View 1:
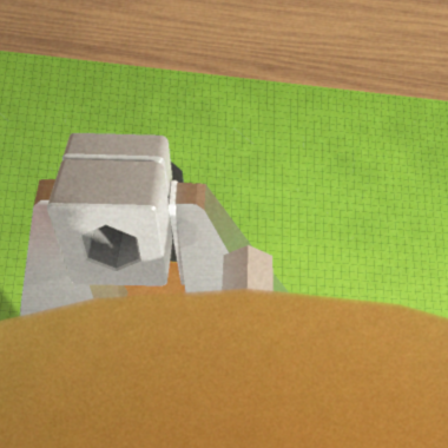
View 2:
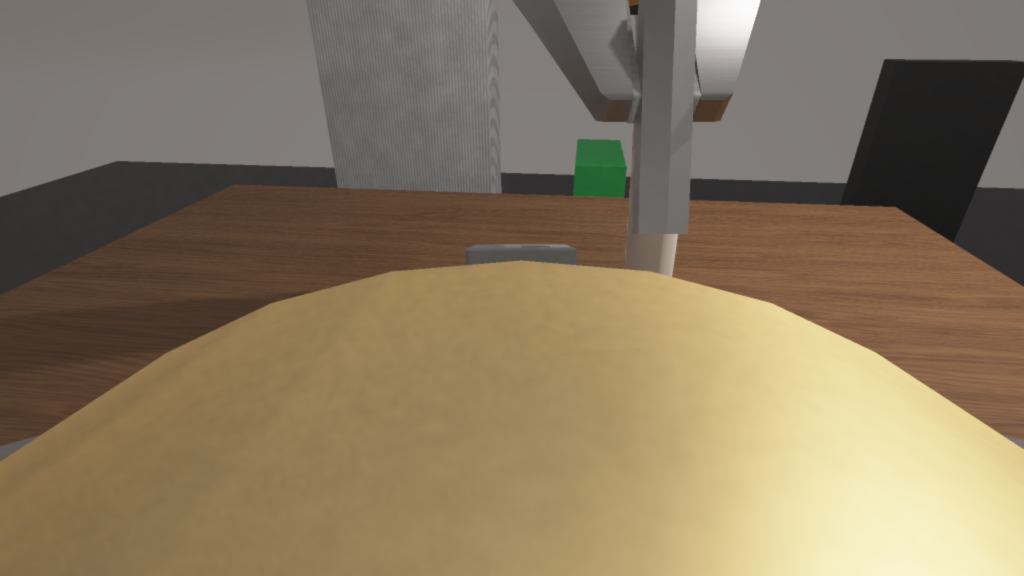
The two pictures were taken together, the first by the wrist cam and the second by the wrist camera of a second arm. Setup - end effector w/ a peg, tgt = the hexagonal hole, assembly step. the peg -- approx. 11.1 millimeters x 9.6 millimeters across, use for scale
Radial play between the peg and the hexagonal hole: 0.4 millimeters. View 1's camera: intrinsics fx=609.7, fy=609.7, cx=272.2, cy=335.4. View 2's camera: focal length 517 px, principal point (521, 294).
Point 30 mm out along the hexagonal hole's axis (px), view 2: (521, 90)
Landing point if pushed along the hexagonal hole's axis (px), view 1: (247, 256)
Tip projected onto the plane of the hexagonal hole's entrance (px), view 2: (658, 246)
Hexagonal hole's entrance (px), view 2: (521, 246)
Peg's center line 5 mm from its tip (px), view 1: (247, 283)
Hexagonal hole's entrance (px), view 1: (110, 248)
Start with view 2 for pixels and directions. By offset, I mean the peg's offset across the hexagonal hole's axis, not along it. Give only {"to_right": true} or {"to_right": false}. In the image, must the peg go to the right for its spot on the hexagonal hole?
{"to_right": false}
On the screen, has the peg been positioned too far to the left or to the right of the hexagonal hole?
It has been positioned too far to the right.
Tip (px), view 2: (659, 233)
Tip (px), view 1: (247, 265)
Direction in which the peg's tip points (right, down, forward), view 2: [0.00, 0.99, 0.13]
